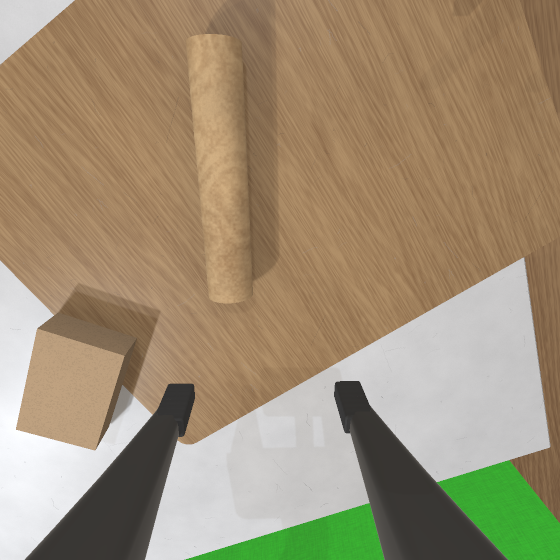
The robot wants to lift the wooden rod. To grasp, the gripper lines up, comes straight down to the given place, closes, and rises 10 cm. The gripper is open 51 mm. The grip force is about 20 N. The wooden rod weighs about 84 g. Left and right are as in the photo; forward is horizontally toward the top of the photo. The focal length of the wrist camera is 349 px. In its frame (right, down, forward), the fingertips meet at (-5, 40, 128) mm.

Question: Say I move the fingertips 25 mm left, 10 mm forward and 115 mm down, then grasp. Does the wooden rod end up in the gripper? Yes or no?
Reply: No

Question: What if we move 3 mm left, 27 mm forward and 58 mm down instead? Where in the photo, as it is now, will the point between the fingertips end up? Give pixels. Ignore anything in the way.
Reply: (257, 270)

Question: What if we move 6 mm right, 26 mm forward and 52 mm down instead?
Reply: (277, 276)

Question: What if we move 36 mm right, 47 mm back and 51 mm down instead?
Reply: (331, 401)

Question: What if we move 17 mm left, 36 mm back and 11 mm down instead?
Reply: (227, 445)
